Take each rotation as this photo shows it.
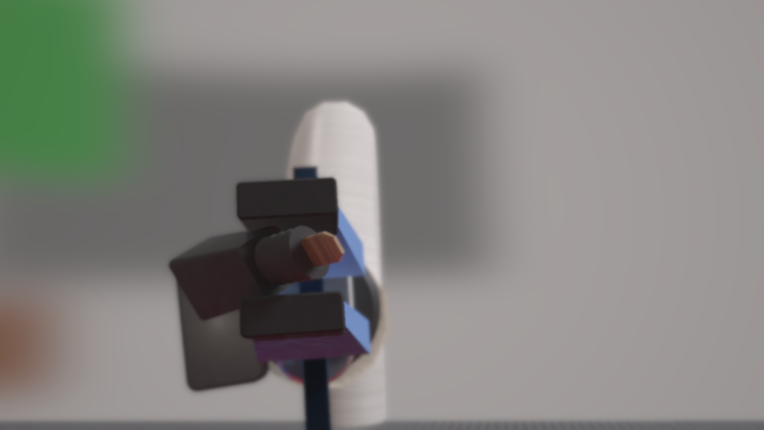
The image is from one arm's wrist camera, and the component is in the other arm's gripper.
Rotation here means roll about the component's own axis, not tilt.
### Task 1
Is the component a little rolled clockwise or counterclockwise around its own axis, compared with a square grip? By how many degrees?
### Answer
31° counterclockwise
